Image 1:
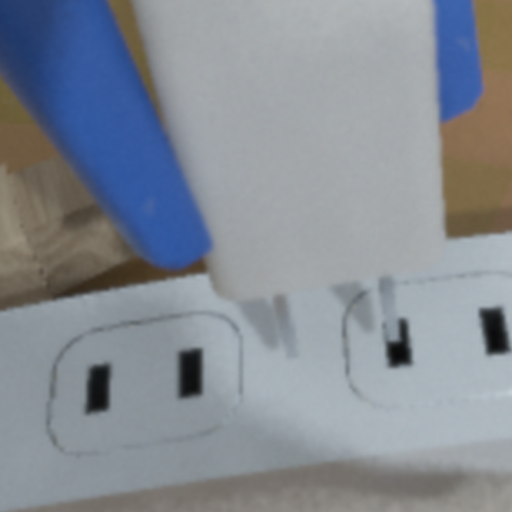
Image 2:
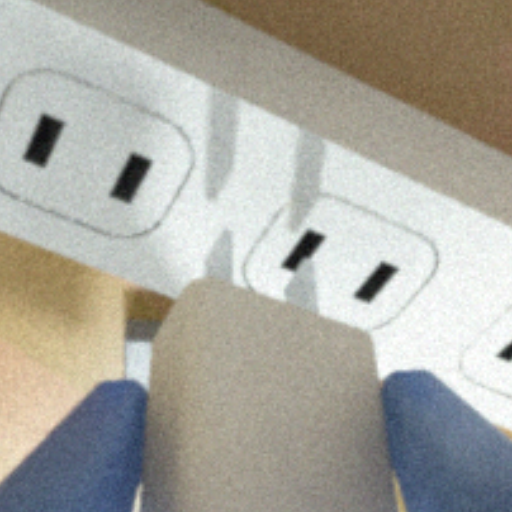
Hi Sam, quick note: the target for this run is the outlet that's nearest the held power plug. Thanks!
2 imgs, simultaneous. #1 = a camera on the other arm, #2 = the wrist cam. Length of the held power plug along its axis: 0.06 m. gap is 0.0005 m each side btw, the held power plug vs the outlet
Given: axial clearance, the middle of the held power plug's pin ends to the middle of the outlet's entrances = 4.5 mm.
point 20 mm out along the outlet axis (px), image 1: (439, 226)
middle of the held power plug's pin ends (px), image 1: (341, 332)
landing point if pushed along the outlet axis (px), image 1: (345, 354)
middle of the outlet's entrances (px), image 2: (339, 267)

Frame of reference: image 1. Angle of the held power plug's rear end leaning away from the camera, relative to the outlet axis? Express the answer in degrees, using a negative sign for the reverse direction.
0
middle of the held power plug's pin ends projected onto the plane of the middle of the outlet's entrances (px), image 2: (258, 238)

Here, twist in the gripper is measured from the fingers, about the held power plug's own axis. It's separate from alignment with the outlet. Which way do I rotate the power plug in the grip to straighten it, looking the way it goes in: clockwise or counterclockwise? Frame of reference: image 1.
counterclockwise

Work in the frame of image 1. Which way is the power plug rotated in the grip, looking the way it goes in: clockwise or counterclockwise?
clockwise
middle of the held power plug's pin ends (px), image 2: (259, 258)
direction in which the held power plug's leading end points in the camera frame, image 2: [0.02, -0.74, 0.67]
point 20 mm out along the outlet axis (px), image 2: (350, 364)
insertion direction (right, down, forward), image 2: [0.03, -0.74, 0.67]
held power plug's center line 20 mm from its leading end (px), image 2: (262, 360)

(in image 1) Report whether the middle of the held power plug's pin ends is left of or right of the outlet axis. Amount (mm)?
13.3 mm left

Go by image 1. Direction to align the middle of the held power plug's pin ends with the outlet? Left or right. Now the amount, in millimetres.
13.3 mm right
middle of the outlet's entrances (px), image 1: (446, 336)

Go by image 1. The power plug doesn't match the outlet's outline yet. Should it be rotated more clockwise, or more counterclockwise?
It should be rotated more clockwise.

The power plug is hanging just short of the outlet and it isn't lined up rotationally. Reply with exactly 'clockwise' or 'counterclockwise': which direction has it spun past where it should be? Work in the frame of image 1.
counterclockwise
